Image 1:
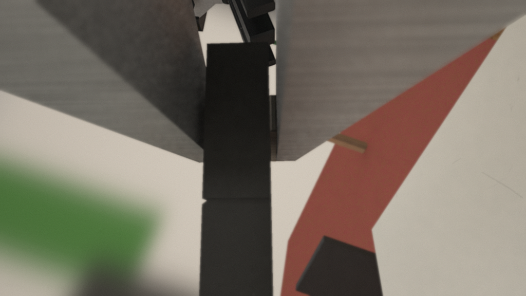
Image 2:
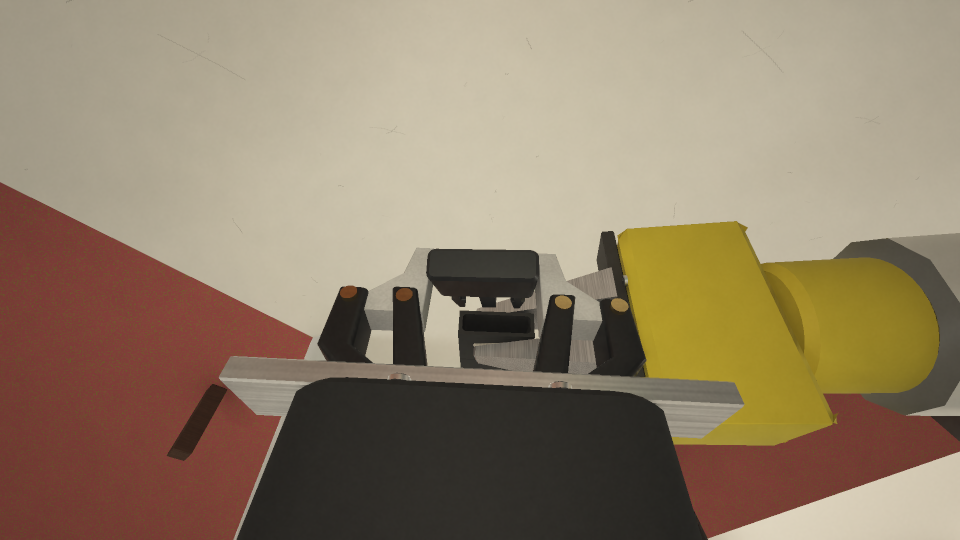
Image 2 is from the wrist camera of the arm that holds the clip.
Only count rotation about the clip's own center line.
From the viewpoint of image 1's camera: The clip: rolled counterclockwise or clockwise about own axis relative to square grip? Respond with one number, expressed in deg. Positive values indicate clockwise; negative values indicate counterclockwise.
1
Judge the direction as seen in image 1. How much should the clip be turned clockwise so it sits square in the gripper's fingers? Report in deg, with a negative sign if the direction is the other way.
-1
